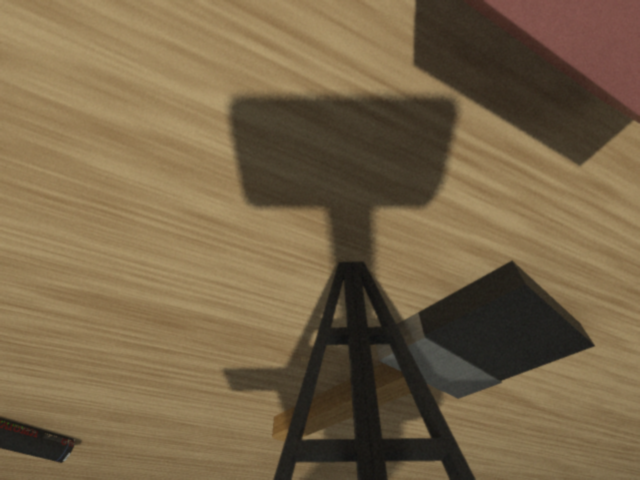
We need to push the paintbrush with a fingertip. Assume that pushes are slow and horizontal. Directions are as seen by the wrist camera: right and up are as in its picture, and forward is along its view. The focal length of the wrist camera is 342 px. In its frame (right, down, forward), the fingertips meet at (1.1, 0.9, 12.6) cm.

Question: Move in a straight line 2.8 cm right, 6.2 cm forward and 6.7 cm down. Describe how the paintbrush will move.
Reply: It slides, and turns counterclockwise by about 25° (seen from above).
